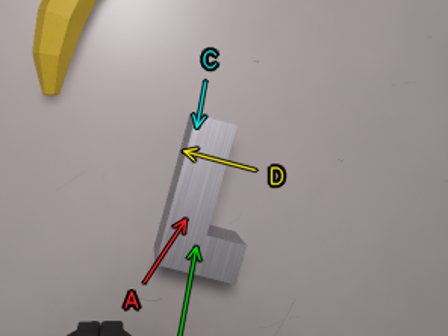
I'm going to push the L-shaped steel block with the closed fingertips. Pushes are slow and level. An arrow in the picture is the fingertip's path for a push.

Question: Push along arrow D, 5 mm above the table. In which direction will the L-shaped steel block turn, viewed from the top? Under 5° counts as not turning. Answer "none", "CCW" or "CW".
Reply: CCW
